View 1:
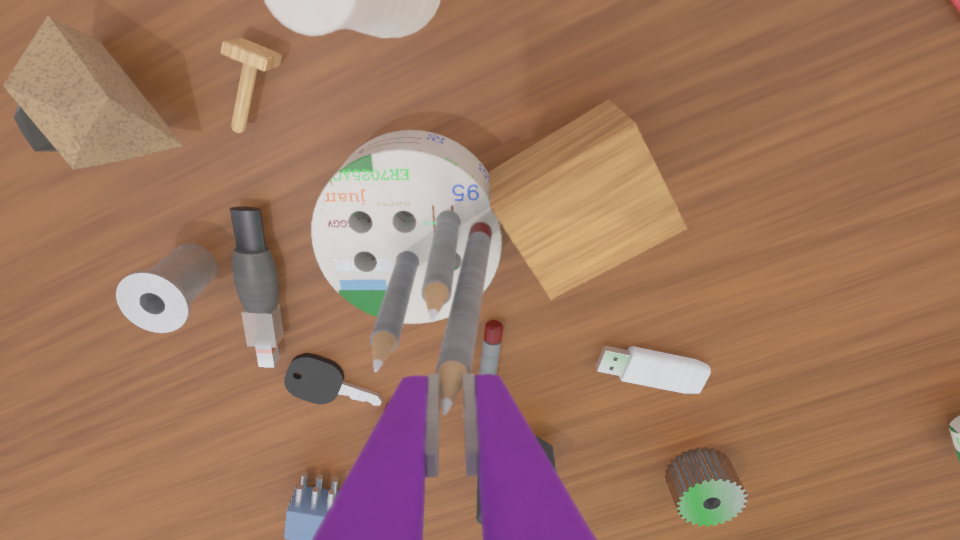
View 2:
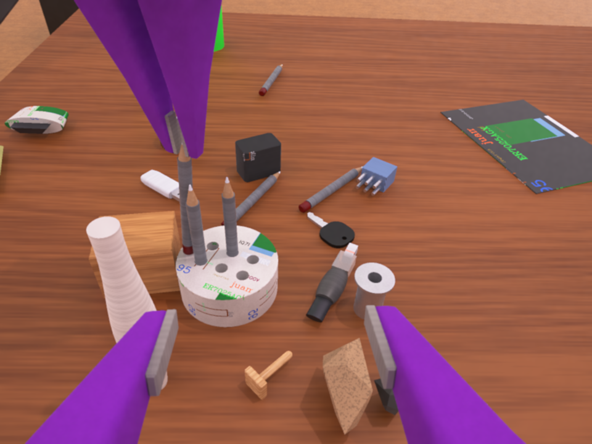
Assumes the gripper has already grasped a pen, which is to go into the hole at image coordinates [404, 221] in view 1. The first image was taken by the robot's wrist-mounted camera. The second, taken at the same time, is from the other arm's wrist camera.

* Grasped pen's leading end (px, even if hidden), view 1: [481, 231]
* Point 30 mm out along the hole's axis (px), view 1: [390, 259]
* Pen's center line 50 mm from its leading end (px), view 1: [465, 309]
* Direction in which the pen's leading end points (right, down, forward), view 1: [0.09, -0.49, 0.87]
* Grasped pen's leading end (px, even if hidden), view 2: [188, 251]
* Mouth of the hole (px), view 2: [221, 268]
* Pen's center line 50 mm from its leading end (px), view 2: [186, 194]
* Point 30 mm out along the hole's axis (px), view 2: [218, 235]
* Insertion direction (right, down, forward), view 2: [-0.04, 0.74, 0.67]
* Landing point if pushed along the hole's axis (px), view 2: [189, 252]
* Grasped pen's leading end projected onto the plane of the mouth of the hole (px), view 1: [481, 230]

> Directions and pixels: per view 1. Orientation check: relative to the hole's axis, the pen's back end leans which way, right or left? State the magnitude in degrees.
Left, 4°

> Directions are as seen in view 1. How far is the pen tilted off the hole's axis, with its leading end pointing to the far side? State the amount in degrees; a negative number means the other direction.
-3

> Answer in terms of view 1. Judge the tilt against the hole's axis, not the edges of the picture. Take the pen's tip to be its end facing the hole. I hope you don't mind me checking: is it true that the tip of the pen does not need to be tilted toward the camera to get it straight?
Yes

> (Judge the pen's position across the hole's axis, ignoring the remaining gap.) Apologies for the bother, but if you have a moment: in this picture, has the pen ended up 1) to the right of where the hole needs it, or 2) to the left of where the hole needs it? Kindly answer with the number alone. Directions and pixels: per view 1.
1

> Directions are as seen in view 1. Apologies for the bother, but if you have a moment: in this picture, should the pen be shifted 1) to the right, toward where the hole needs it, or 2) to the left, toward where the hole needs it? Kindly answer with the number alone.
2

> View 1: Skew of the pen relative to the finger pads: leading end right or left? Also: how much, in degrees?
Right, 8°
